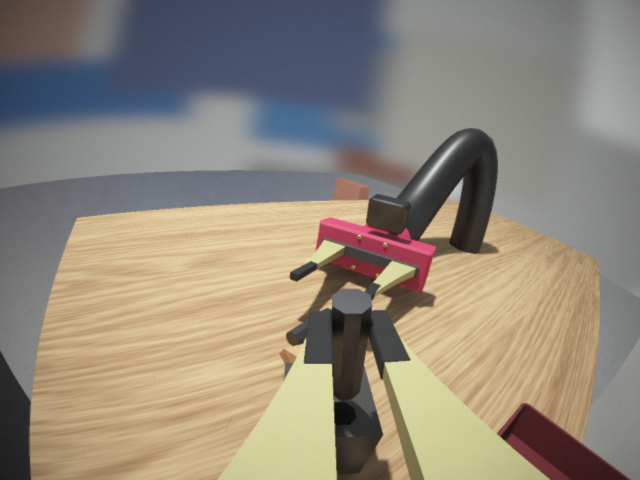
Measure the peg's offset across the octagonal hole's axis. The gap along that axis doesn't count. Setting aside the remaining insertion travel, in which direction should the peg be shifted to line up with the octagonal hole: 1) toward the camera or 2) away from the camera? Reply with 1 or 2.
1

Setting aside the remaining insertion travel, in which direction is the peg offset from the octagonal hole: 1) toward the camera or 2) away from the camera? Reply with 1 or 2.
2

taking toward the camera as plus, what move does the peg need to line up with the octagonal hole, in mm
+3.3 mm

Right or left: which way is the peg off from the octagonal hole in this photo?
It's off to the left.

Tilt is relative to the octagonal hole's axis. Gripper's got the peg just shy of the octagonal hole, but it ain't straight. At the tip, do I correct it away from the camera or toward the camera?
Toward

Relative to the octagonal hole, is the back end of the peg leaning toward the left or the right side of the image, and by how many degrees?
Toward the left side, 6.7 degrees

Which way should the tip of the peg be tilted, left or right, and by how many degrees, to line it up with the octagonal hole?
Left, 6.7 degrees

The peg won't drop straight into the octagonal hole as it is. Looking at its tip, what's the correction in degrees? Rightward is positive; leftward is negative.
-6.7°
